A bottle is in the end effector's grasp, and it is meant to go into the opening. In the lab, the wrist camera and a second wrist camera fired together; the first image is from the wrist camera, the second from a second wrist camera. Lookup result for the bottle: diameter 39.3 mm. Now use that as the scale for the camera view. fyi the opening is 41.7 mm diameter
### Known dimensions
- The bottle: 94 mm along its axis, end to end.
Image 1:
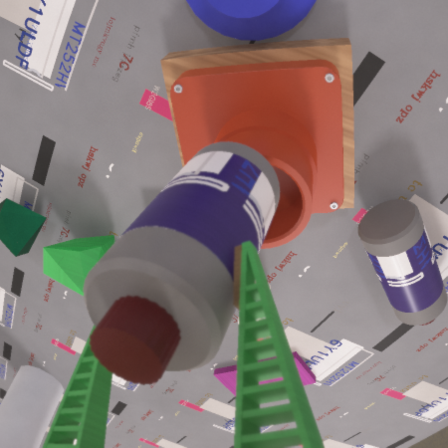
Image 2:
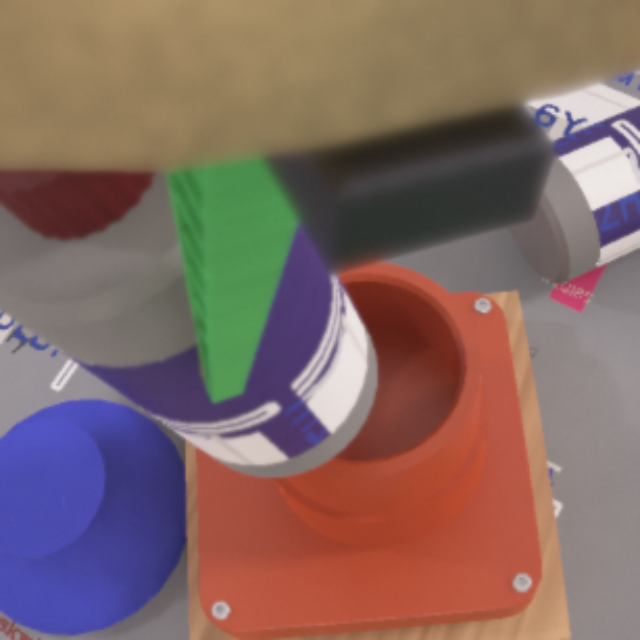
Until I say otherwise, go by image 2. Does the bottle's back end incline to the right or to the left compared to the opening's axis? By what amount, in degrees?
7° left
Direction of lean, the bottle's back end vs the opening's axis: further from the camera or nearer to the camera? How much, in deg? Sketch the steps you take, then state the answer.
Leading end at [280, 382]
50 mm back along its center line: [186, 276]
If it were straight, that would be at [220, 242]
The difference has a component of 19.8 px nearer to the camera
At about 5.39 px/mm, that's 19.8 / 5.39 = 3.7 mm
Its back end leans asin(3.7 / 50) = 4° that way, so its leading end points further from the camera
Final answer: 4° nearer
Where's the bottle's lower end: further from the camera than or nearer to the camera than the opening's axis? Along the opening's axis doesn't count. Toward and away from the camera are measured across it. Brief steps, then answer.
Image 2: leading end at [280, 382], opening at [359, 364]
Image 1: leading end at [232, 185], opening at [254, 204]
Let g be the gap along the axis, d the offset away from image 2's camera, and s the offset to the right in image 2
s ≈ -16.1 mm
In image 2 it looks -0.1 mm out along the axis: 0.45 g + 0.89 d + 0.08 s = -0.1
In image 1 it looks -5.7 mm out along the axis: 0.58 g - 0.39 d + 0.72 s = -5.7
Solving: g = 8.3 mm, d = -2.8 mm
Final answer: nearer
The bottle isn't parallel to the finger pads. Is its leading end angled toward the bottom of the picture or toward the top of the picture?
up
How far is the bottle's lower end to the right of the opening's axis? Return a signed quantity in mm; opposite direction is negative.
-16.1
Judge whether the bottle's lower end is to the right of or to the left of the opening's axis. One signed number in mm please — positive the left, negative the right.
16.1
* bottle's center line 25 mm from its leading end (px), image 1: [213, 215]
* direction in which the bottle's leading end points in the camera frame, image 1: [0.24, -0.43, 0.87]
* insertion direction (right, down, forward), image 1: [0.14, -0.53, 0.84]
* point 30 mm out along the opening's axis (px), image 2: [341, 289]
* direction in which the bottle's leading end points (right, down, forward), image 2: [0.30, 0.17, 0.94]
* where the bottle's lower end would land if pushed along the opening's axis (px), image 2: [288, 399]
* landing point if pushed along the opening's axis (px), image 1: [236, 175]
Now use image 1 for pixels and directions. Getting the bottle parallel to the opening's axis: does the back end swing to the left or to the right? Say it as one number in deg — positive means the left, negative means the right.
-7
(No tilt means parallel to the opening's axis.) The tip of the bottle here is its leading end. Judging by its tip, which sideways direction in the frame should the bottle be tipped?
Left
